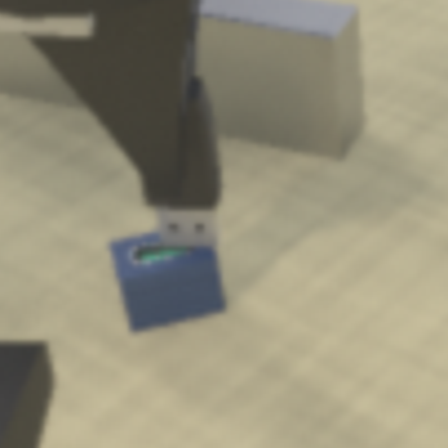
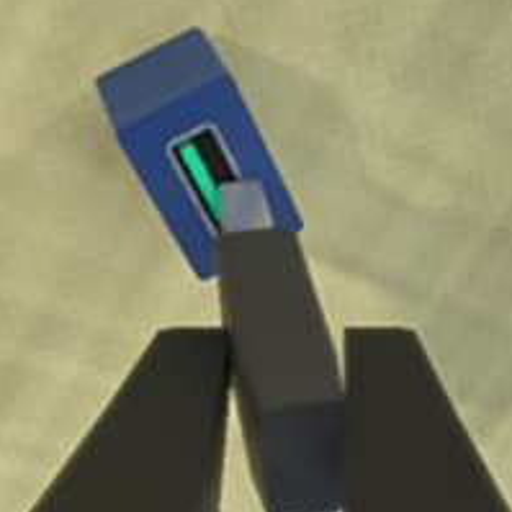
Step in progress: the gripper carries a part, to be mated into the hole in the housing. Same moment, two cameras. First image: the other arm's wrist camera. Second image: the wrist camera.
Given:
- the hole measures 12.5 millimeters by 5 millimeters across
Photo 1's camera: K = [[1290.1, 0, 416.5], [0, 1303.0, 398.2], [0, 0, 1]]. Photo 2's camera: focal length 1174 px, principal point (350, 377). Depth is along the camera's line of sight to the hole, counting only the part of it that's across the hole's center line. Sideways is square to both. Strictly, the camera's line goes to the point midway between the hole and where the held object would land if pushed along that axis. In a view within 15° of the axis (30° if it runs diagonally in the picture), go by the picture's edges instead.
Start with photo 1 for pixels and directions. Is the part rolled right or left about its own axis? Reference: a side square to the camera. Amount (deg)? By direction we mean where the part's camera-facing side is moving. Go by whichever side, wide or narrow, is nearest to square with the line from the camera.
Unclear from this view: somewhere between 40.0 deg left and 10.0 deg left. A closer look or another angle would help.
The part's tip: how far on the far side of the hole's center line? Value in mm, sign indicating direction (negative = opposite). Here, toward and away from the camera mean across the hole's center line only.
+1
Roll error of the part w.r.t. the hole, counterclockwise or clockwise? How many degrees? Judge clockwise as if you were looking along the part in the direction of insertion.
clockwise, 20.5 deg
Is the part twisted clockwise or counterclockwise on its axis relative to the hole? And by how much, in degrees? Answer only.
clockwise, 20.5 deg
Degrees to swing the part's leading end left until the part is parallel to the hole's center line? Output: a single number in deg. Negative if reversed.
-0.5
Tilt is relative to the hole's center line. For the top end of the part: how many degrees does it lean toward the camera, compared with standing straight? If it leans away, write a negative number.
+6.5°
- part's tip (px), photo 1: (191, 239)
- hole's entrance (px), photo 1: (162, 249)
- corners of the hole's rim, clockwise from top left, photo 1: (131, 249), (189, 236), (194, 250), (135, 263)
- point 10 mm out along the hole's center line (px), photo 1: (154, 210)
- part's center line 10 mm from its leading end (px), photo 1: (185, 204)
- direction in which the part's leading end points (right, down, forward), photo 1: [-0.01, 0.63, 0.78]
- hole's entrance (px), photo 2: (214, 183)
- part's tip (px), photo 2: (242, 229)
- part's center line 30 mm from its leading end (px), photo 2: (287, 397)
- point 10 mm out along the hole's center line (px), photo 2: (236, 226)
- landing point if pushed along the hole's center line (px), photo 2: (241, 226)
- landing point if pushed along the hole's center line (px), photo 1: (192, 242)
